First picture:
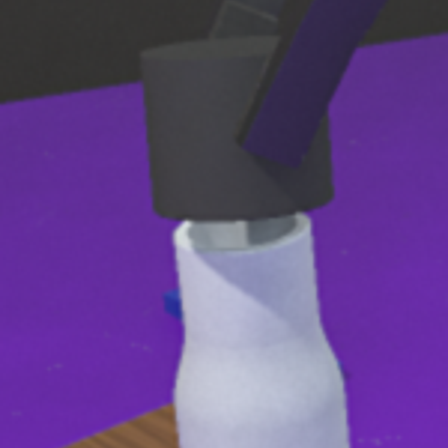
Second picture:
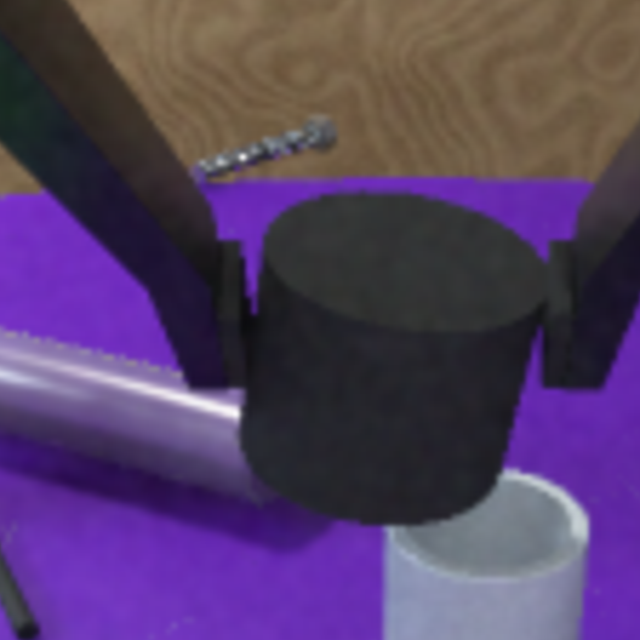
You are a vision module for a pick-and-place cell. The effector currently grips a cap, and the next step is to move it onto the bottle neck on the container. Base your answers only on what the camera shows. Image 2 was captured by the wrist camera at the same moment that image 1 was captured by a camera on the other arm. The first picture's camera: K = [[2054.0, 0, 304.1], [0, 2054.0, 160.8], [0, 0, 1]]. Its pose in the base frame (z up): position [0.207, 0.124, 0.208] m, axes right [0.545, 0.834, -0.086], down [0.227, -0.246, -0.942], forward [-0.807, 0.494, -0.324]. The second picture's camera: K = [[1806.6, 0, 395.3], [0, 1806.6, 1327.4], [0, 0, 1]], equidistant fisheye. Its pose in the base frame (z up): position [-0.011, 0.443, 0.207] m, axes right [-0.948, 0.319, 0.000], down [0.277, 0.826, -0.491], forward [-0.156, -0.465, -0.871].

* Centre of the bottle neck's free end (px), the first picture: (242, 227)
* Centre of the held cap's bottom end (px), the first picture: (243, 204)
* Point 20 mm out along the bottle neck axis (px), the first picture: (230, 114)
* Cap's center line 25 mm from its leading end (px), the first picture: (232, 50)
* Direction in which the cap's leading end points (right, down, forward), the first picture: [0.07, 0.98, 0.16]
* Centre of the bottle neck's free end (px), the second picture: (488, 520)
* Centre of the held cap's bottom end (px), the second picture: (370, 447)
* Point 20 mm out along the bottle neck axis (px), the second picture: (494, 372)
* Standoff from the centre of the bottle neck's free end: 9 mm
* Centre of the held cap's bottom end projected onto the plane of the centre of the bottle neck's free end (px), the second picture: (371, 511)
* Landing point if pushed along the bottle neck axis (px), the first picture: (249, 255)
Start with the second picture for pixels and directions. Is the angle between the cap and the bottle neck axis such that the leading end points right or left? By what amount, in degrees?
Left, 9.0 degrees
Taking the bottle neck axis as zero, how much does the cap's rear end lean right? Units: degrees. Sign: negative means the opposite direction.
9.0
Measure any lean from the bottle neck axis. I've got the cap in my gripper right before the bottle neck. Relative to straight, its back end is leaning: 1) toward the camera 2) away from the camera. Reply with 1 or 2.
1
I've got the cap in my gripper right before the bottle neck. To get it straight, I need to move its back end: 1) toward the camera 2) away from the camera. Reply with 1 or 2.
2
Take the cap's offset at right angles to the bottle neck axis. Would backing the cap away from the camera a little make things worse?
Yes
